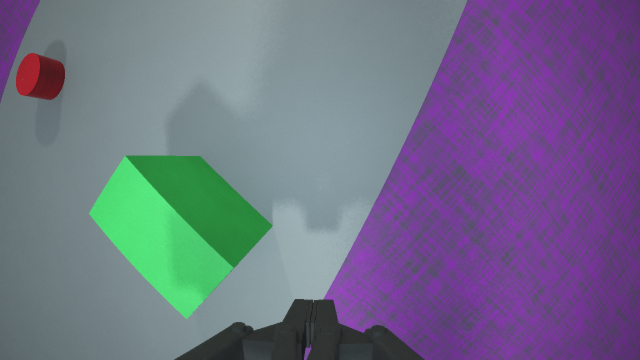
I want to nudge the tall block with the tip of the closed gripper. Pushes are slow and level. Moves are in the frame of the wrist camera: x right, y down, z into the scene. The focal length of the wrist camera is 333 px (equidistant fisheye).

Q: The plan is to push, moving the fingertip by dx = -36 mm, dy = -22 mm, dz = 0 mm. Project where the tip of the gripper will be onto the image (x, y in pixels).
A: (221, 254)

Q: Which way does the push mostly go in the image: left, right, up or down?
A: left

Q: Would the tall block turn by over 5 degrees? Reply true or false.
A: false

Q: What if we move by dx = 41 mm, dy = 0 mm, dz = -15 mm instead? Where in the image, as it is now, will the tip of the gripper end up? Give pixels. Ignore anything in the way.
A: (425, 321)

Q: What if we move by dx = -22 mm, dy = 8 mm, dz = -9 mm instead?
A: (257, 336)
